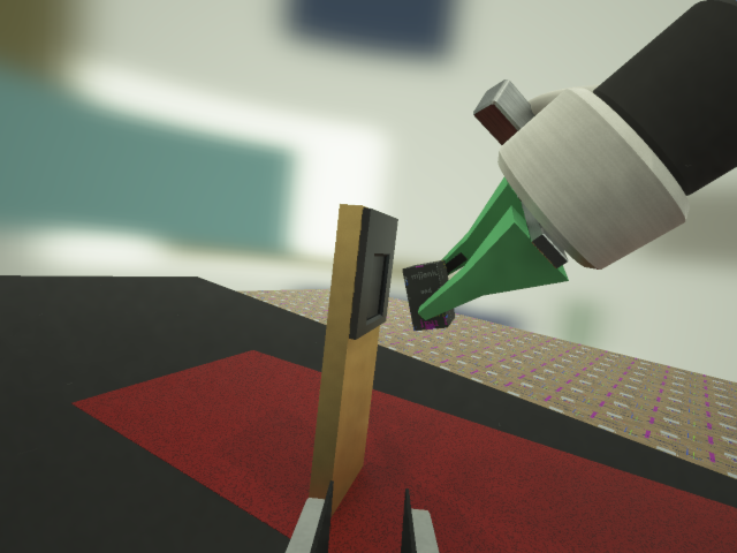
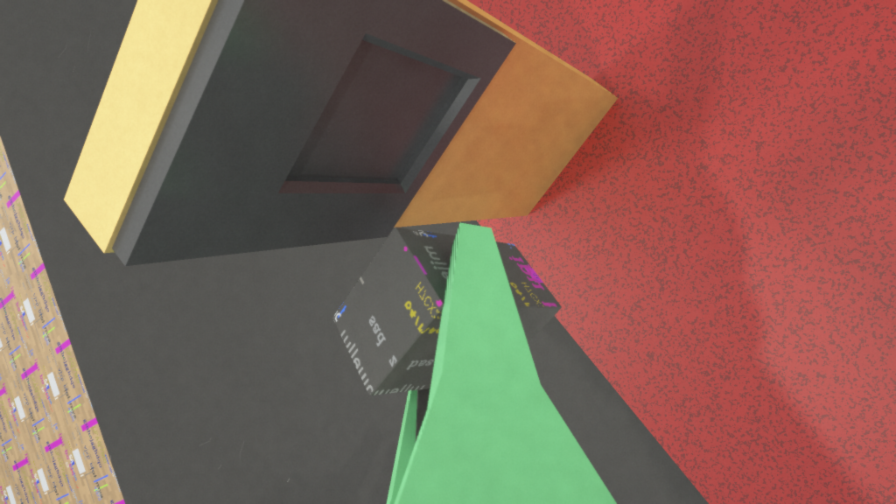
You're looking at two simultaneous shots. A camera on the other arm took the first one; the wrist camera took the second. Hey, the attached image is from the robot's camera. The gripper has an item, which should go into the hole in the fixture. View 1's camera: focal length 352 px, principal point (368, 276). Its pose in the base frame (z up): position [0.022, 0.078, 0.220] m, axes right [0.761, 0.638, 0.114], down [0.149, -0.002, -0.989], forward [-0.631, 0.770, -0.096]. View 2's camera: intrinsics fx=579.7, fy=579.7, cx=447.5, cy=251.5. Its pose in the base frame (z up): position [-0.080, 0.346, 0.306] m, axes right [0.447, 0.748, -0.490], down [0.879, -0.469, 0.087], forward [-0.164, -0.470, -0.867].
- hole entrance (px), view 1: (378, 287)
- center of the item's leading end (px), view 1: (413, 296)
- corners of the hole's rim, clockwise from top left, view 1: (374, 256), (389, 256), (382, 314), (367, 322)
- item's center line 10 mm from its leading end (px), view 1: (428, 294)
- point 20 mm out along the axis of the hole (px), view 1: (405, 291)
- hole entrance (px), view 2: (389, 130)
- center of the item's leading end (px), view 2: (427, 278)
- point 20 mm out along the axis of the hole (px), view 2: (445, 180)
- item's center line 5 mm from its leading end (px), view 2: (437, 293)
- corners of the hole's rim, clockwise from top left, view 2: (367, 44), (473, 83), (405, 188), (288, 186)
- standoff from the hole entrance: 30.8 mm
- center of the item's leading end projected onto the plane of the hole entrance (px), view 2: (347, 197)
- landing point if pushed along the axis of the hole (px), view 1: (369, 289)
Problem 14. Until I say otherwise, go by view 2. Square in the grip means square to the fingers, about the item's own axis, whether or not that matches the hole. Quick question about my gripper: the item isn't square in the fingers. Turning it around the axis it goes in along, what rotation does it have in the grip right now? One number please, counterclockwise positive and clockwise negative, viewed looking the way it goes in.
-23°
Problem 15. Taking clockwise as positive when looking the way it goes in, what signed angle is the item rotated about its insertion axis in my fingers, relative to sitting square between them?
23°
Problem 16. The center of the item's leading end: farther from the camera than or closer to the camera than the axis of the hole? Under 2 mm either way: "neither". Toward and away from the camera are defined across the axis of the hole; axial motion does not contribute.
farther
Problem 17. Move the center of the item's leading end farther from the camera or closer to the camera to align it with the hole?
closer
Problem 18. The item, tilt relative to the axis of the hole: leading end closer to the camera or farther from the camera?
farther
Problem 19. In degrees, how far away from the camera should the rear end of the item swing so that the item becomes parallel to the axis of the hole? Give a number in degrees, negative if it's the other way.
15
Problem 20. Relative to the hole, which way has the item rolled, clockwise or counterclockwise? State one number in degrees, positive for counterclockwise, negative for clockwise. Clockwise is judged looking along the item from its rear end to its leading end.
3
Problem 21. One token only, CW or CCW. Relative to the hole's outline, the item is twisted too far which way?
CCW
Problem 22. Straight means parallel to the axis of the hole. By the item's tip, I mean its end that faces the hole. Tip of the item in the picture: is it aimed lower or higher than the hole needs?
higher
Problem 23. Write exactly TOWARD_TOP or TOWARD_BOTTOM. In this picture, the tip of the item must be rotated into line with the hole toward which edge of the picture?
TOWARD_BOTTOM
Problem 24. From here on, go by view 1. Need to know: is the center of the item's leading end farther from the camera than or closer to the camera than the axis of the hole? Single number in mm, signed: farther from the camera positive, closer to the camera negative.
-20.8
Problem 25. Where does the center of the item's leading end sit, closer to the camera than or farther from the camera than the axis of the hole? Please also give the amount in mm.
20.8 mm closer
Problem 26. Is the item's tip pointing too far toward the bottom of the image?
Yes
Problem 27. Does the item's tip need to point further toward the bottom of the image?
No
